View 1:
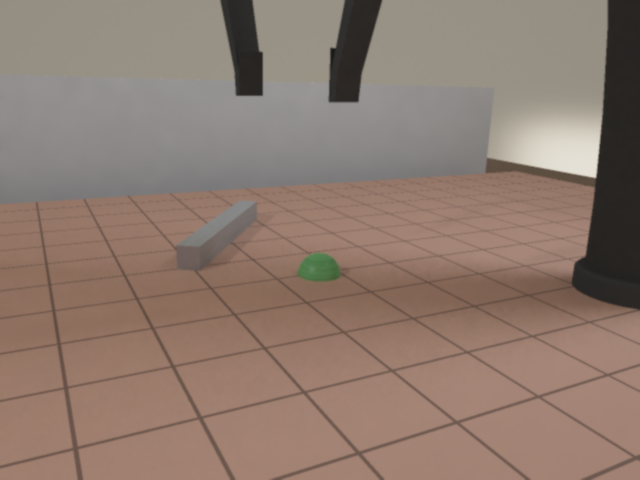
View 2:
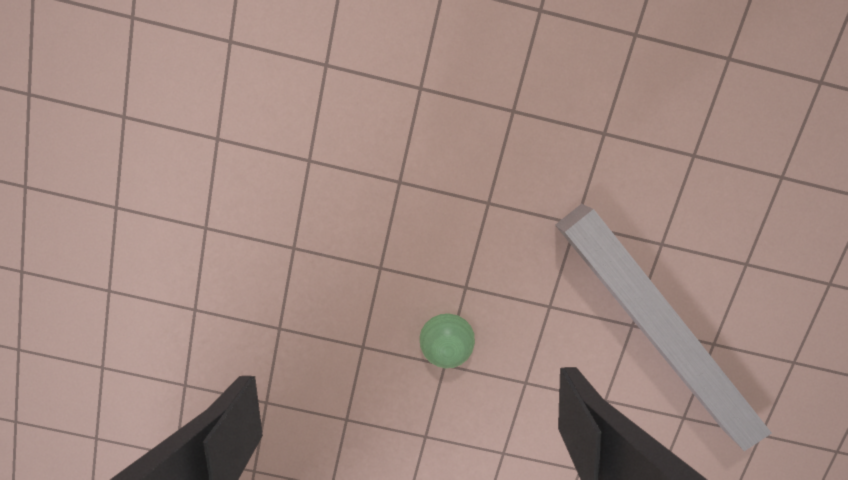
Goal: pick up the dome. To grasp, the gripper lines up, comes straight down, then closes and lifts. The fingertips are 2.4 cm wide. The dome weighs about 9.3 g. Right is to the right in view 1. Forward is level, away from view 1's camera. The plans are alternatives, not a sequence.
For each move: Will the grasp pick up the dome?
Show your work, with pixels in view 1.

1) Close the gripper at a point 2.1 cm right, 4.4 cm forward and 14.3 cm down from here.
Open fingertips: (279, 248) and (357, 277)
Their height above the table: 1.3 cm
Way in: clear.
The fingers overlap it by 0.7 cm from their tips.
They meet a corner or a slope.
That's too steep for friction to hold.
Answer: No.

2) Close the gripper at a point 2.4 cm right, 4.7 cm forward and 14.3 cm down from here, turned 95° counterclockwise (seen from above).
Open fingertips: (277, 273) and (355, 249)
Their height above the table: 1.3 cm
Way in: clear.
The fingers overlap it by 0.6 cm from their tips.
They meet a corner or a slope.
That's too steep for friction to hold.
Answer: No.
